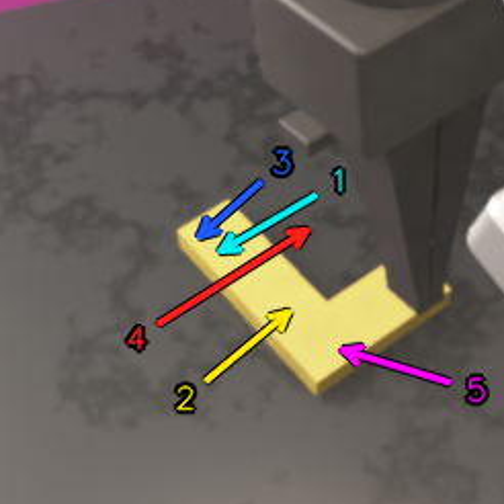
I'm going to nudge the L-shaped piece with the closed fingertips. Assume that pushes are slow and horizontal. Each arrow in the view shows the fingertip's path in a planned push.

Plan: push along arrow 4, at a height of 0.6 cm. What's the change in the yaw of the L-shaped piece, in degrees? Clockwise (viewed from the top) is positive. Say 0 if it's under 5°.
45
